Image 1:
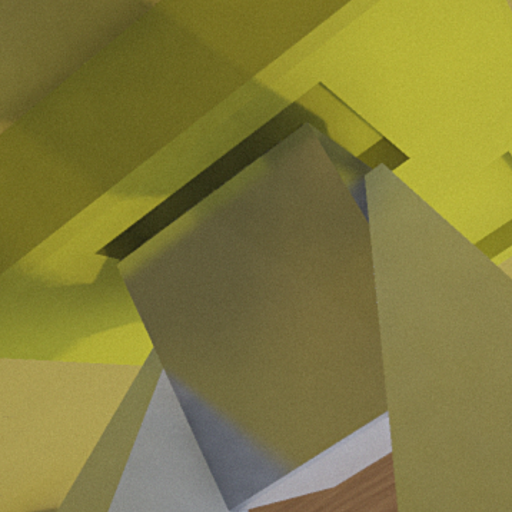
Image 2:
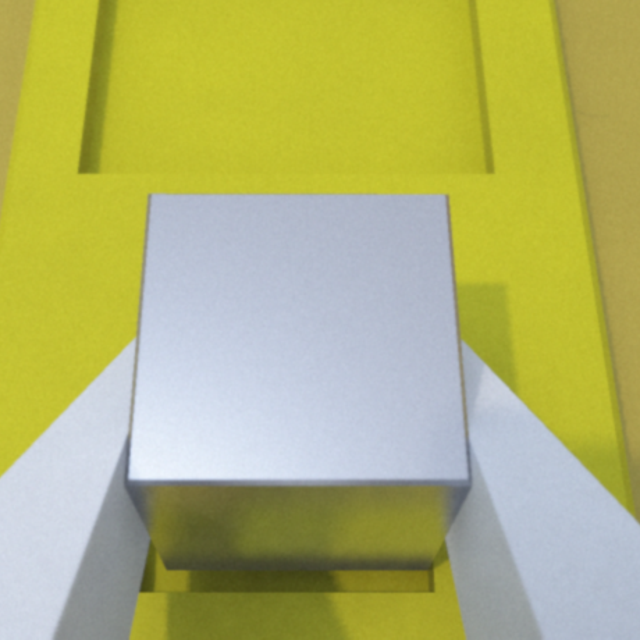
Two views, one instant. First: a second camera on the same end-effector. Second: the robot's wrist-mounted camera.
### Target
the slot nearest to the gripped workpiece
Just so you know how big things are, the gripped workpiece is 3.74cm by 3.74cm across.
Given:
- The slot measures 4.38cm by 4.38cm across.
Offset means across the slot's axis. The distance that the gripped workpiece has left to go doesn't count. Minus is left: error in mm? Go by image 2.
2 mm
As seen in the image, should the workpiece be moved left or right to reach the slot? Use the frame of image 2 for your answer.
Left
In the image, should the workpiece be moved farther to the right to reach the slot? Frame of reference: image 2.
No
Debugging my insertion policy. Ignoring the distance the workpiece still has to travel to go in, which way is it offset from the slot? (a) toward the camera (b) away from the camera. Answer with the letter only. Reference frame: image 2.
a
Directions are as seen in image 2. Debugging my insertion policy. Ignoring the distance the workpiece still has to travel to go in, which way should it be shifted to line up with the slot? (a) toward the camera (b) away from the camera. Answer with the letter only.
b
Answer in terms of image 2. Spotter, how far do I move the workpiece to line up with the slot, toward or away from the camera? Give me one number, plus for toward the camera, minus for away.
-1 mm
